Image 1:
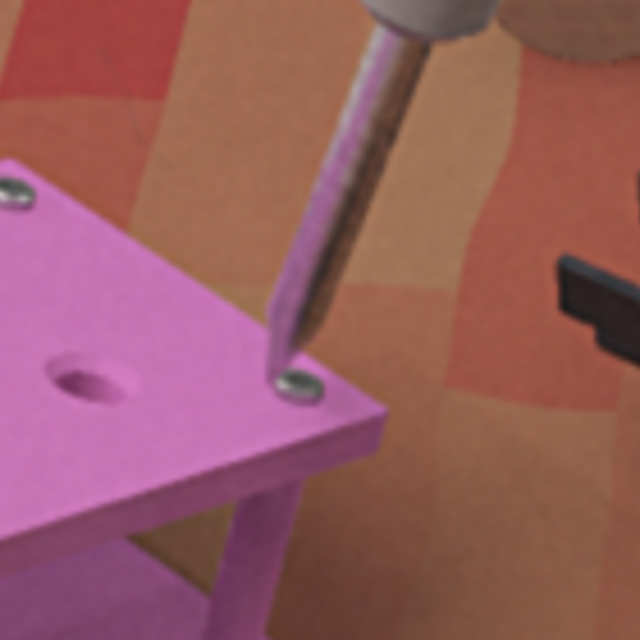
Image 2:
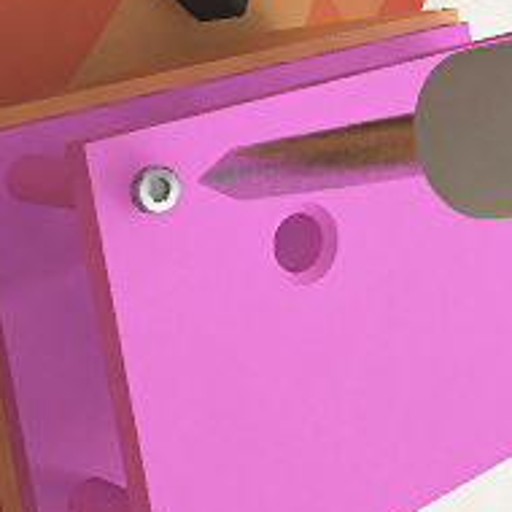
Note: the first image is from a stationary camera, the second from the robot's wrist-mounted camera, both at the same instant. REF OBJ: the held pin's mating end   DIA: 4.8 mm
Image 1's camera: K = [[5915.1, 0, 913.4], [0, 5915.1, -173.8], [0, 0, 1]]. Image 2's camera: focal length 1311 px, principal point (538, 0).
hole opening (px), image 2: (304, 243)
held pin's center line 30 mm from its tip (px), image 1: (384, 87)
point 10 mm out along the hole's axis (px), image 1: (120, 271)
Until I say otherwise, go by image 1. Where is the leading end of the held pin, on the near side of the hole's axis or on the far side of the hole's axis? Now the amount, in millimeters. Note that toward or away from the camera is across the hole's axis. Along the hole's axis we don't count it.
far side, 2.9 mm
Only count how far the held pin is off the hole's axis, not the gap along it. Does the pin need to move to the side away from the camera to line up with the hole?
No
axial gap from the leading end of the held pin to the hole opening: 1.9 mm
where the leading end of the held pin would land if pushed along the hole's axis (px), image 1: (264, 403)
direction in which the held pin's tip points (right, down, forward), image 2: [-0.68, 0.18, 0.71]
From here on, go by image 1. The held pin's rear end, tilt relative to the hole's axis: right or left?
right
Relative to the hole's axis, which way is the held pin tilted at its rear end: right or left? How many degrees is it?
right, 5°
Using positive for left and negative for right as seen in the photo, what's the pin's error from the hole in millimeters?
-14.0 mm
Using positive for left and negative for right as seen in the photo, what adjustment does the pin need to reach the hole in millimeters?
+14.0 mm
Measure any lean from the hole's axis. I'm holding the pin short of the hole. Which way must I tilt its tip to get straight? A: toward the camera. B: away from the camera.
A
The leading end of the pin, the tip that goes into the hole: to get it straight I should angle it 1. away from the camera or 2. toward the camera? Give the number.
2
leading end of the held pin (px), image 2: (201, 180)
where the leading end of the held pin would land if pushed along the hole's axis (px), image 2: (191, 179)
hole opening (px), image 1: (93, 377)
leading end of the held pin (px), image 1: (269, 384)
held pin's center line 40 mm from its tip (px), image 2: (490, 132)
